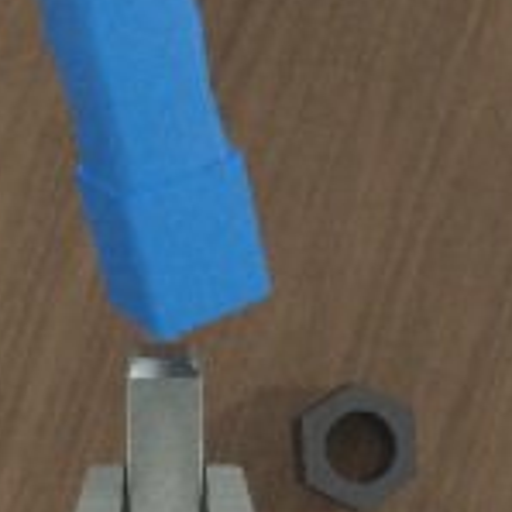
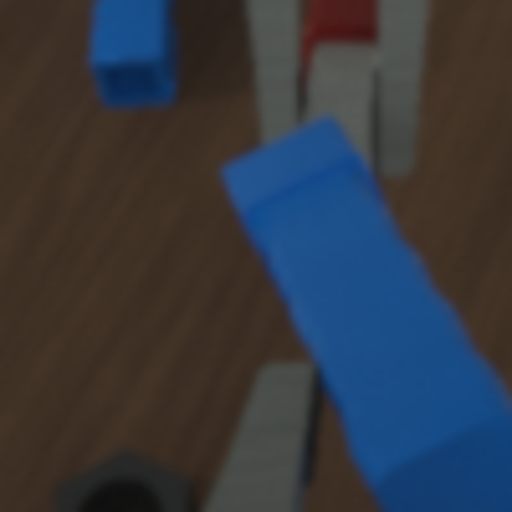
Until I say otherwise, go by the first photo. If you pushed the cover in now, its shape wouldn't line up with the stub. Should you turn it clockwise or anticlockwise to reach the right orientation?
Turn it clockwise.
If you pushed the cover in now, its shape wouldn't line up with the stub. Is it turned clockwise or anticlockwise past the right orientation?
It's turned anticlockwise past it.
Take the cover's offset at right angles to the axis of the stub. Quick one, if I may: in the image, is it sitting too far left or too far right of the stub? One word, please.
right
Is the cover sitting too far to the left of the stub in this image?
No
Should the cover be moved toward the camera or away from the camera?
away from the camera
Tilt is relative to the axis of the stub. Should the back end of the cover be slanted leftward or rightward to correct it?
It should be slanted rightward.
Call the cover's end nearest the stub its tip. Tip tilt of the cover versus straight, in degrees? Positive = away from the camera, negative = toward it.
+9°
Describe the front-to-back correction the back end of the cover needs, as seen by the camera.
Leaning away from the camera
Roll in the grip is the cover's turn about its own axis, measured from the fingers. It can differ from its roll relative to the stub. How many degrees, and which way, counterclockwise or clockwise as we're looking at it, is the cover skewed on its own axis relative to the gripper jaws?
25 degrees counterclockwise
